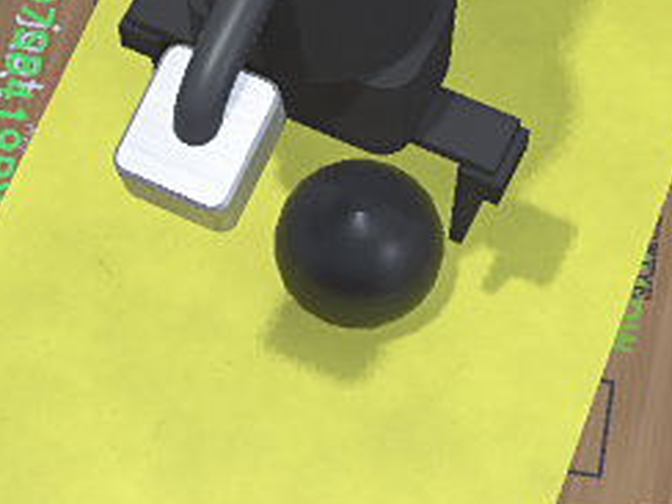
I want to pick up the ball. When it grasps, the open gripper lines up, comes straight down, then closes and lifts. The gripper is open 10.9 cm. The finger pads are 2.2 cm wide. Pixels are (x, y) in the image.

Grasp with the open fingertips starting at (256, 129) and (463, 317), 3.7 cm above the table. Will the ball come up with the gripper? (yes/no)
yes
